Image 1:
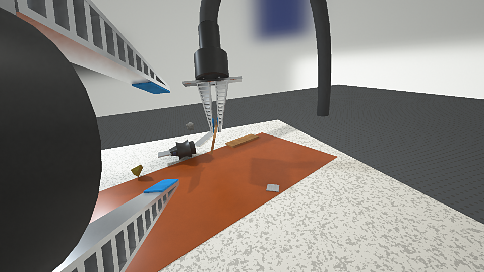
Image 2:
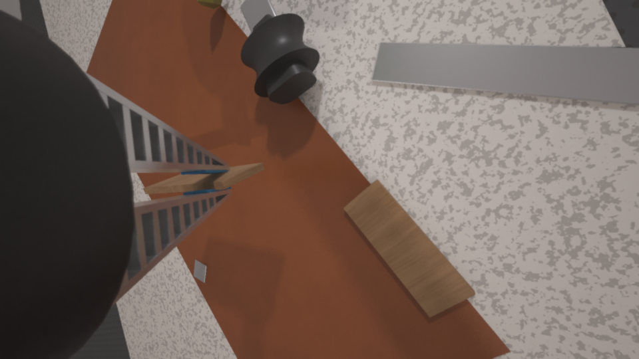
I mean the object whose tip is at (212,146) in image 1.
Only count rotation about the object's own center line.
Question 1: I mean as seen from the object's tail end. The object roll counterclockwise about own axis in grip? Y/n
Yes

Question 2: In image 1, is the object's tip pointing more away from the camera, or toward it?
Toward
